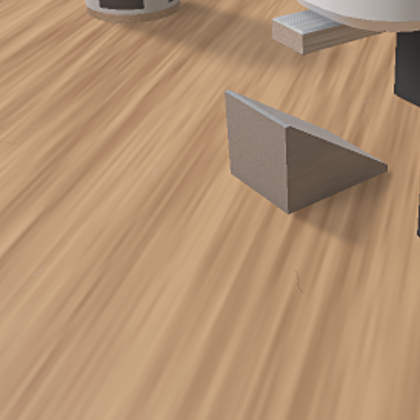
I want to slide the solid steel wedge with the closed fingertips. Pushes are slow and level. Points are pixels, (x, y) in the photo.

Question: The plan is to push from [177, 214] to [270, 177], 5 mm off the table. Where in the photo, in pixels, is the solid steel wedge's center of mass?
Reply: [295, 150]

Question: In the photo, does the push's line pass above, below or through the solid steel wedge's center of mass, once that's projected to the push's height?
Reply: Through it

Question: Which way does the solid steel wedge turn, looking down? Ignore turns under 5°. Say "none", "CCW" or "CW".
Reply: none
